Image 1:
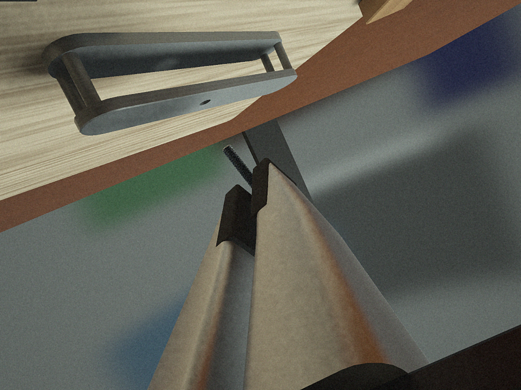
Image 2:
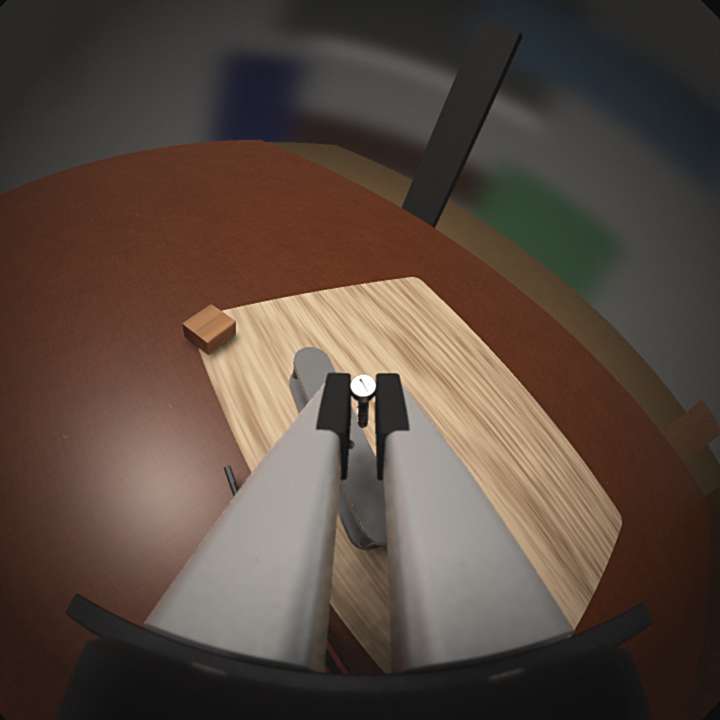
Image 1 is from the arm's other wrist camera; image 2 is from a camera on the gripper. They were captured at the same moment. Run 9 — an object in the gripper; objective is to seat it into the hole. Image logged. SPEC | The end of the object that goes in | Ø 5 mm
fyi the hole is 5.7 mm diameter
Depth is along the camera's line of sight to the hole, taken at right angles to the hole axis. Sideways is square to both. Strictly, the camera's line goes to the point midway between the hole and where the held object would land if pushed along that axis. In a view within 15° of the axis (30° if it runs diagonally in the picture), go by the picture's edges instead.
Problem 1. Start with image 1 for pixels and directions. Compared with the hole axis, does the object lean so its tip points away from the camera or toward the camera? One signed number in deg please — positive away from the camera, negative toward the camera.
15

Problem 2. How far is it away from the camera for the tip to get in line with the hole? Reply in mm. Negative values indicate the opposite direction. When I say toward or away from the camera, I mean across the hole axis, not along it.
0.1
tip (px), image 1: (226, 148)
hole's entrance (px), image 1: (205, 102)
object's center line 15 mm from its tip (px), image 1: (245, 172)
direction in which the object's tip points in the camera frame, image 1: [-0.61, -0.78, 0.14]
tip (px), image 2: (362, 423)
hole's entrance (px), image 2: (349, 444)
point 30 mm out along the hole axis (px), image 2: (367, 415)
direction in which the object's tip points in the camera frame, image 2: [0.02, 0.56, 0.83]
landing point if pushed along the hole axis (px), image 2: (349, 444)
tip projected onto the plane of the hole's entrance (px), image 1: (204, 102)
